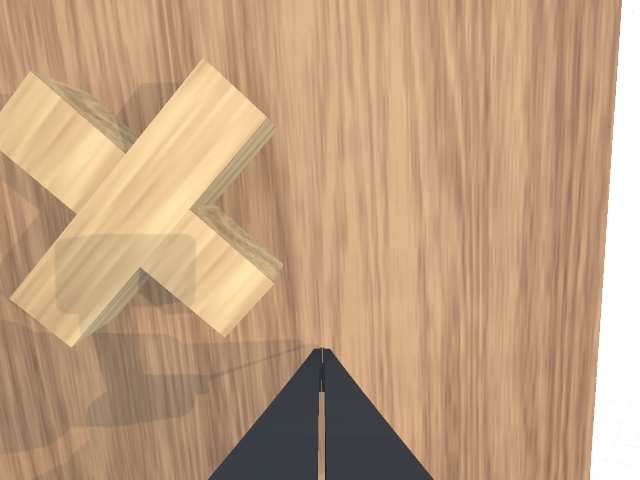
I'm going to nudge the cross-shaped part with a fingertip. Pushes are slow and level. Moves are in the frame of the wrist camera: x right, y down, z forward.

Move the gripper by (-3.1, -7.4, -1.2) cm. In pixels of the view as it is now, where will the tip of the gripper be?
(245, 178)

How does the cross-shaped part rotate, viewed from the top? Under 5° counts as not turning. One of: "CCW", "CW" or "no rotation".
CCW
